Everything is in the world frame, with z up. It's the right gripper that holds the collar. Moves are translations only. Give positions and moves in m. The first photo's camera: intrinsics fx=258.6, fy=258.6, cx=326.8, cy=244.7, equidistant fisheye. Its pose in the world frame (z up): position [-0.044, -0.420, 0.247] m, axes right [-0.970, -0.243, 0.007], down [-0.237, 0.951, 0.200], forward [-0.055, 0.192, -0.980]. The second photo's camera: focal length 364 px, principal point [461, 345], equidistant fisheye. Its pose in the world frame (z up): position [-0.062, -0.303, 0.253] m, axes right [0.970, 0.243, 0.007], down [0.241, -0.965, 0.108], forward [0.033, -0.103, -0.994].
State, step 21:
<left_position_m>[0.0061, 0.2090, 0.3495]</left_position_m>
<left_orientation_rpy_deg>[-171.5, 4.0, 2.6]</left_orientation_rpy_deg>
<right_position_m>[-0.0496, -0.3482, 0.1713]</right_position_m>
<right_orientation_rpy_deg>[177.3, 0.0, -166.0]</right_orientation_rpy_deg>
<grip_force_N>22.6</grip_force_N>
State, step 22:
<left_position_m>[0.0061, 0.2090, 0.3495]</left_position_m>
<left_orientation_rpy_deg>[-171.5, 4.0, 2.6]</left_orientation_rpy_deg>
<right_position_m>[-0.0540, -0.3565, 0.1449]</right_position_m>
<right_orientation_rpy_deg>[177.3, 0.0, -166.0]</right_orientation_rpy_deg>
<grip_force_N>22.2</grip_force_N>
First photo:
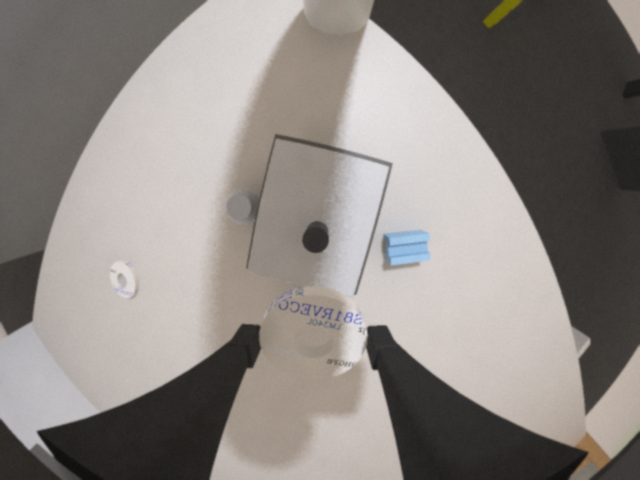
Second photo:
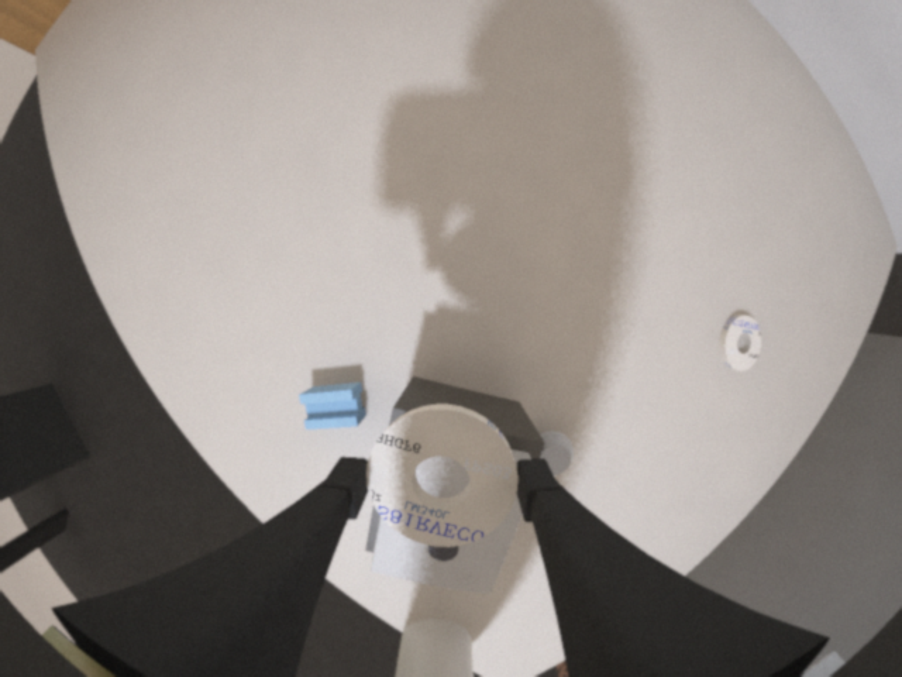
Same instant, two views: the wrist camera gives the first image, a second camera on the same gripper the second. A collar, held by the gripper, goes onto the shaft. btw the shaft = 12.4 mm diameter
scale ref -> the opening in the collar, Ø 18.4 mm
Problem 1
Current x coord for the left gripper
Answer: 0.0061 m

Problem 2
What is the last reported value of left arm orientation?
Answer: [-171.5, 4.0, 2.6]

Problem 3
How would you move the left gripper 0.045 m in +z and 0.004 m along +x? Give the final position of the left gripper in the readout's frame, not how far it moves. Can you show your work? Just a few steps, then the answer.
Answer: Now at [0.0061, 0.2090, 0.3495]
Move by [0.0040, 0.0000, 0.0450]
x: 0.0061 + 0.0040 = 0.0101
y: 0.2090 + 0.0000 = 0.2090
z: 0.3495 + 0.0450 = 0.3945
=> [0.0101, 0.2090, 0.3945]
